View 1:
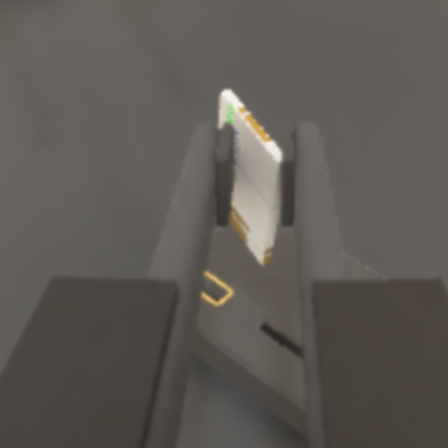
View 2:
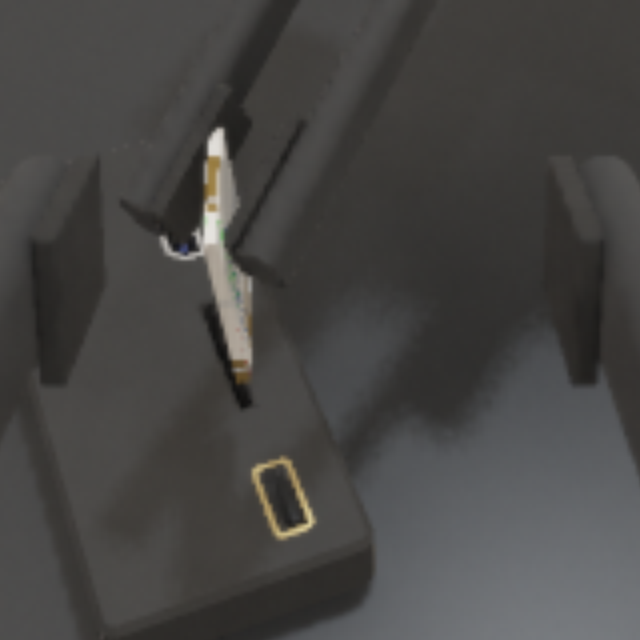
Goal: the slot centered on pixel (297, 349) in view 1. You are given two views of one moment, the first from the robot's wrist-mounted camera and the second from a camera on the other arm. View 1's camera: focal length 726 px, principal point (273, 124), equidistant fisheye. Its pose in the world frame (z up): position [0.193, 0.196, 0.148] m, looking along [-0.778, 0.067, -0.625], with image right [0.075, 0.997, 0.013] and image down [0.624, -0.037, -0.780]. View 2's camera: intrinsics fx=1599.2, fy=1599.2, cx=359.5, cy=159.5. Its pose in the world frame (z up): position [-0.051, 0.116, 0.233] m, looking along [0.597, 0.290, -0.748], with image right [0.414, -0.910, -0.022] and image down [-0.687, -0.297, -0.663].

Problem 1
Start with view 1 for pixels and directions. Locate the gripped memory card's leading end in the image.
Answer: (239, 228)

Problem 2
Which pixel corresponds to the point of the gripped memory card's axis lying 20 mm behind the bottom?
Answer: (247, 166)

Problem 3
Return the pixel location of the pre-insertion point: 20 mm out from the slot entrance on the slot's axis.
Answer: (300, 302)

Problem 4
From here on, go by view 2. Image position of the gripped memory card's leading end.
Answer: (245, 323)

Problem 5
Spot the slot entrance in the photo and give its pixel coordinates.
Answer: (226, 353)

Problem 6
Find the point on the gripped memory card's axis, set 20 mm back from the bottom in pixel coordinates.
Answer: (225, 239)

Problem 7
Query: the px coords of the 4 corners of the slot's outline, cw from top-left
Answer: (200, 305), (212, 301), (253, 403), (240, 408)

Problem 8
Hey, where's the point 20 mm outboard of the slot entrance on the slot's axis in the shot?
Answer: (216, 287)

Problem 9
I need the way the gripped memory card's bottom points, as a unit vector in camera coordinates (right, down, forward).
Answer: [0.10, 0.71, 0.69]

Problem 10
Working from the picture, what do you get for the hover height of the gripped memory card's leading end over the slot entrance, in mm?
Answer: 33 mm

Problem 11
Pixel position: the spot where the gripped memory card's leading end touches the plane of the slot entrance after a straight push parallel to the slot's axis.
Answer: (259, 434)

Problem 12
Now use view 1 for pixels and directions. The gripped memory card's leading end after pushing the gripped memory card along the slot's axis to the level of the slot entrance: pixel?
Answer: (242, 312)

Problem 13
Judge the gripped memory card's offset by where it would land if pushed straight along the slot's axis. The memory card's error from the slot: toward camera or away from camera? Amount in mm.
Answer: Away from camera, 12 mm.

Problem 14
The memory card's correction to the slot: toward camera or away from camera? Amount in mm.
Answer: Toward camera, 12 mm.

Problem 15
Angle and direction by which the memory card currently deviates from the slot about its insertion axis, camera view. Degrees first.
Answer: 18° clockwise

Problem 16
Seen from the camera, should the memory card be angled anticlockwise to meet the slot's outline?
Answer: Yes

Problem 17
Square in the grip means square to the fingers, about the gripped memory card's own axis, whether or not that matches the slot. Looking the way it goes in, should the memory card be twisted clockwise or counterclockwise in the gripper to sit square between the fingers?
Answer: It should be twisted clockwise in the gripper.

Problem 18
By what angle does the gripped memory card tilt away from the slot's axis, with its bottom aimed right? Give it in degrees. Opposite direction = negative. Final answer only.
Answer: -6

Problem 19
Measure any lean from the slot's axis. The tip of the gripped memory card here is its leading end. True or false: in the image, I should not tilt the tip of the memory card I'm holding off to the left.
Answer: True
